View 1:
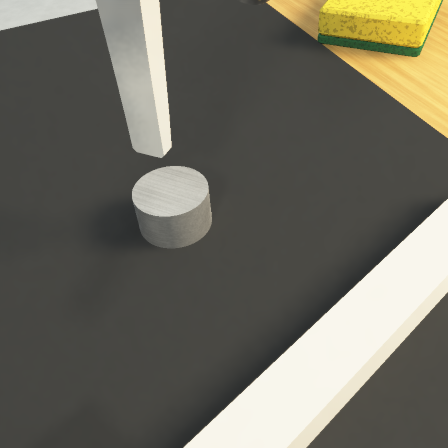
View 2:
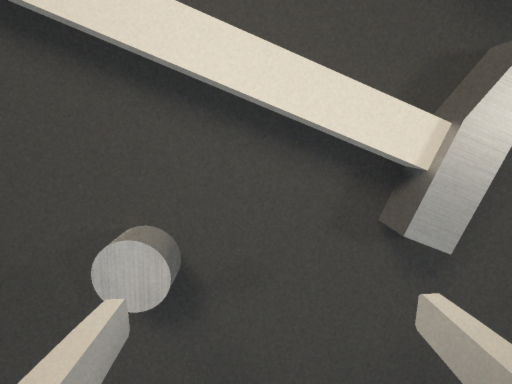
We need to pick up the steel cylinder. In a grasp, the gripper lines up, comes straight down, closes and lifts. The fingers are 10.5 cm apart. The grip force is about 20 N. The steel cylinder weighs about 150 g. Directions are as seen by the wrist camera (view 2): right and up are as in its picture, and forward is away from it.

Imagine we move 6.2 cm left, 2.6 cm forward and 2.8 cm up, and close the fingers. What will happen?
It slips out as the fingers close.

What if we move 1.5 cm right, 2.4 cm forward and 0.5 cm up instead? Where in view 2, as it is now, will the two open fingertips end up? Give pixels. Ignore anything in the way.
(186, 280) and (419, 277)

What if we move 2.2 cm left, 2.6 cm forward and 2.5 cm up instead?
(104, 234) and (336, 232)
